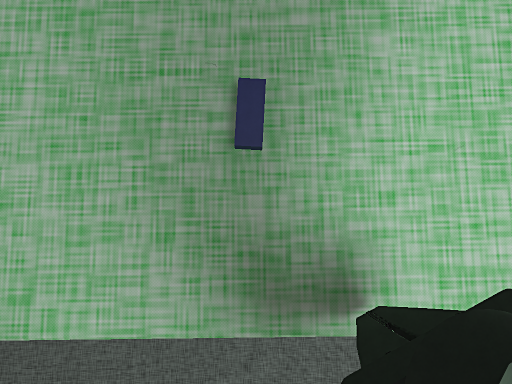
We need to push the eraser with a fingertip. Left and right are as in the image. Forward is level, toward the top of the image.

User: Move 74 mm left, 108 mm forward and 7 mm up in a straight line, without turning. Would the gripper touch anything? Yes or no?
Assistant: No
